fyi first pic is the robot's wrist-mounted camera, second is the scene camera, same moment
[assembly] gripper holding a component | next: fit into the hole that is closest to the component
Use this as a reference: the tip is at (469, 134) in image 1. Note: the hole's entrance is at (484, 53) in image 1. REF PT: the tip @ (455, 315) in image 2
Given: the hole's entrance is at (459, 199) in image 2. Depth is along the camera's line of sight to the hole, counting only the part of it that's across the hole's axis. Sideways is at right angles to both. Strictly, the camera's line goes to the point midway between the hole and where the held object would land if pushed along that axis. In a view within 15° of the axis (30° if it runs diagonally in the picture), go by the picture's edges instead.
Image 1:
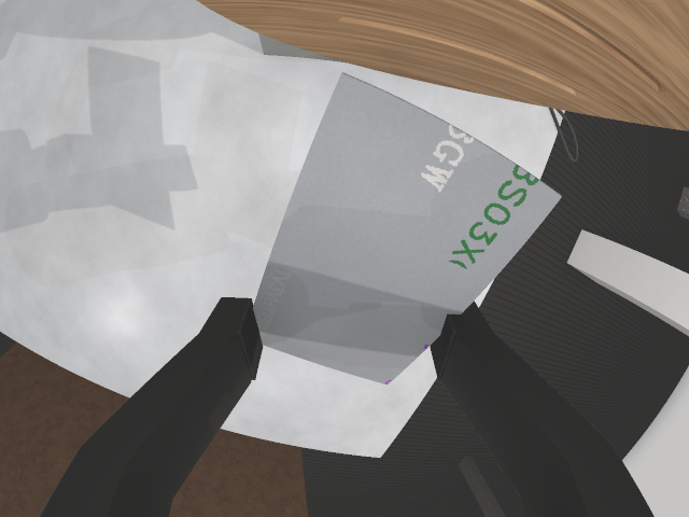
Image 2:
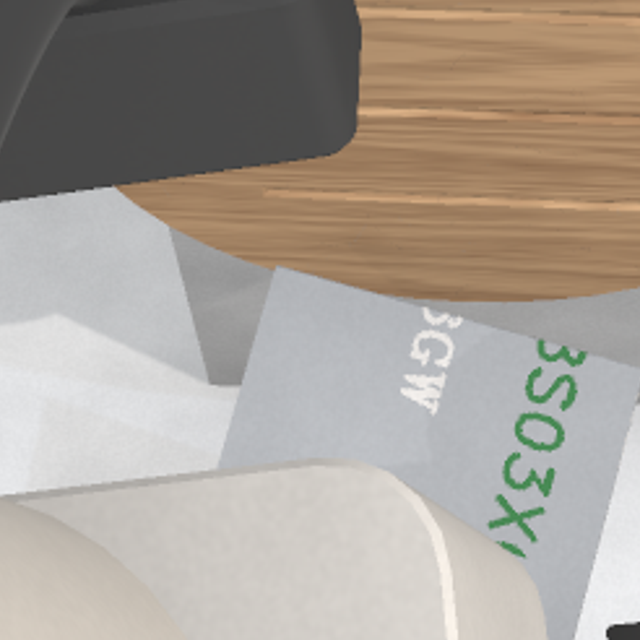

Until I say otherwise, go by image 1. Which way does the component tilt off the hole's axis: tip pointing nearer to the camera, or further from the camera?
nearer
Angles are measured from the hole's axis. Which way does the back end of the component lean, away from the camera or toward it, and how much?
Away from the camera, 14 degrees.
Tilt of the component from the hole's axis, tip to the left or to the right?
right
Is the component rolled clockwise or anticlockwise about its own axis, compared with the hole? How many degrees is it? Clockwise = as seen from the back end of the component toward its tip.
anticlockwise, 10°
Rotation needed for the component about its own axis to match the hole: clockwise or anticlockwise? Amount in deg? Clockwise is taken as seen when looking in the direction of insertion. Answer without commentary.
clockwise, 10°
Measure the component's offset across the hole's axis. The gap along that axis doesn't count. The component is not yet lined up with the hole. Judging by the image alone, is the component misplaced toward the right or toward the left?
Toward the left
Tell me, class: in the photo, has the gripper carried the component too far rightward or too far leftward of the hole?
It has carried it too far leftward.
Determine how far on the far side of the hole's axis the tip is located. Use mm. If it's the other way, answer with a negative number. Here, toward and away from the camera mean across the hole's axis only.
+2.8
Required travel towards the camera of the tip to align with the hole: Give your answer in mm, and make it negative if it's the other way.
+2.8
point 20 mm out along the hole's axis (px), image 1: (474, 152)
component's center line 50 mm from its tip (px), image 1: (362, 299)
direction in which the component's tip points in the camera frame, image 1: [0.39, -0.70, -0.60]
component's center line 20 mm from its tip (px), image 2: (415, 458)
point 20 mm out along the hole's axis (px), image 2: (452, 329)
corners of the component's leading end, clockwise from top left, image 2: (285, 267), (634, 365), (635, 366), (287, 267)
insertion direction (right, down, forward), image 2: [0.06, -0.83, 0.55]
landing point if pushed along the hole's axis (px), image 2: (461, 210)
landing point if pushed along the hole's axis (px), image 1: (476, 57)
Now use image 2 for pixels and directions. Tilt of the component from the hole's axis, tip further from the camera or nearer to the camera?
nearer
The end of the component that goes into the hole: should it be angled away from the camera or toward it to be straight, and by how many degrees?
Away from the camera, 25°
